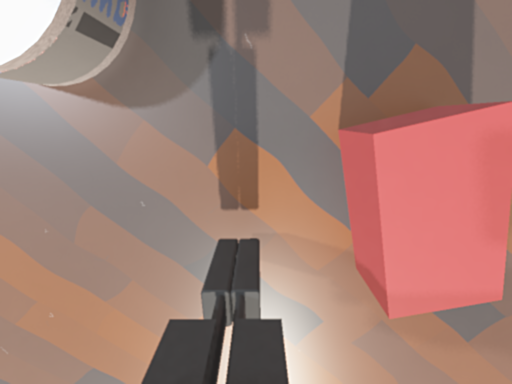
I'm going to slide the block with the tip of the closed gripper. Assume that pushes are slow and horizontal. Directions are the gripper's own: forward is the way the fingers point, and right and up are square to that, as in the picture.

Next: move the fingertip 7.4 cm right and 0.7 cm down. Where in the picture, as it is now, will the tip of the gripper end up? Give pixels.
(390, 262)

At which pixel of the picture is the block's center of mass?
(414, 208)

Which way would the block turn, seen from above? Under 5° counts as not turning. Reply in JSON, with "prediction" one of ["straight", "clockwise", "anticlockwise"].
{"prediction": "anticlockwise"}
